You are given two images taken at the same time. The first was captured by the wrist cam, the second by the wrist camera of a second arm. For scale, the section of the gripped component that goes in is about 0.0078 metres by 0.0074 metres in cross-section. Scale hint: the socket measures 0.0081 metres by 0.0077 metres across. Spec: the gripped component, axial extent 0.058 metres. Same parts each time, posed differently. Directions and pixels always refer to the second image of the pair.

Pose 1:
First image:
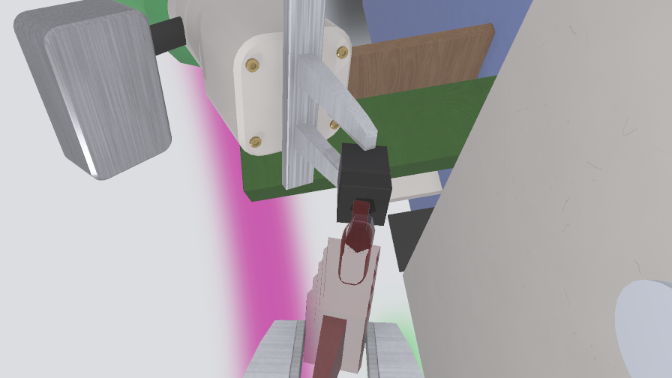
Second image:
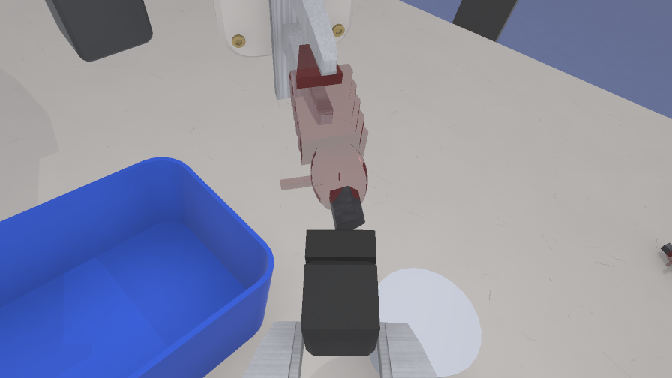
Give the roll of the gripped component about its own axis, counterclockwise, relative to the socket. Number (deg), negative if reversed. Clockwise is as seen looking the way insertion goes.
2

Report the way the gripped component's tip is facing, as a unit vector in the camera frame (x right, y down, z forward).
[0.18, 0.90, -0.40]

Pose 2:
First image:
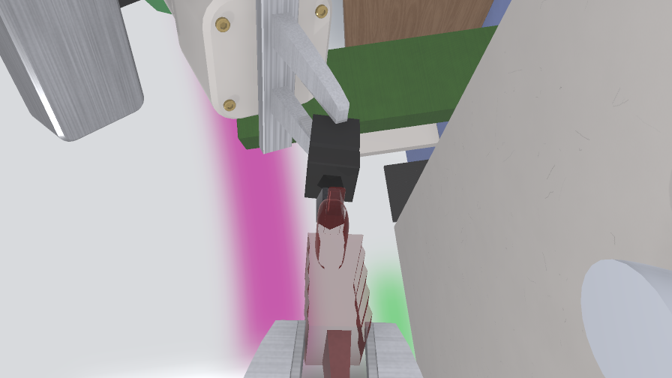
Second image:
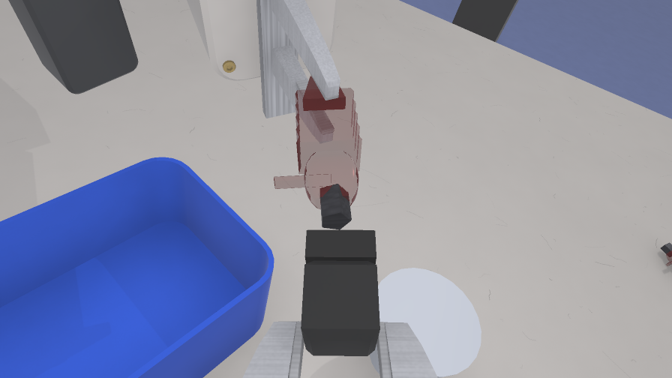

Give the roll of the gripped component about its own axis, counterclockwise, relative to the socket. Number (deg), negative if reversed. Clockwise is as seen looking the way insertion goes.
1

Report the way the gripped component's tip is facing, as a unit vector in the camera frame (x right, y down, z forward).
[0.08, 0.78, -0.63]
